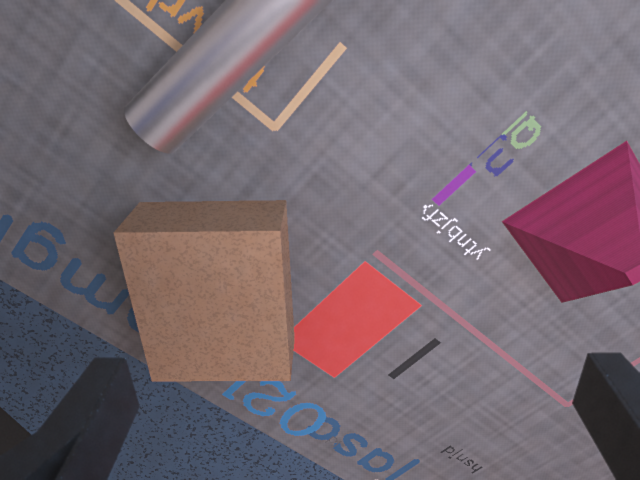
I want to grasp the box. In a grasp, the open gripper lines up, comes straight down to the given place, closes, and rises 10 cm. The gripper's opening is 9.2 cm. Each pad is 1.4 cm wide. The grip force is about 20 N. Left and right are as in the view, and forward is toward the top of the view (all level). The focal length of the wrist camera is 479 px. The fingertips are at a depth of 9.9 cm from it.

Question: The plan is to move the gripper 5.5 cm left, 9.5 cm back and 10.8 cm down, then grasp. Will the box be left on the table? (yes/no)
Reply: yes
